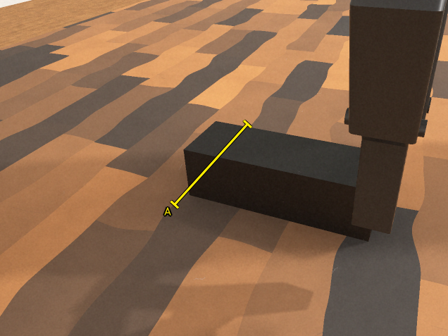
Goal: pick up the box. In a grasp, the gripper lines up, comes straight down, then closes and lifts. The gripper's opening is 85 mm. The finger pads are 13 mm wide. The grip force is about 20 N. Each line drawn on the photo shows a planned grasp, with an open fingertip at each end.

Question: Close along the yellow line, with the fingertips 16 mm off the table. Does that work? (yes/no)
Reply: yes
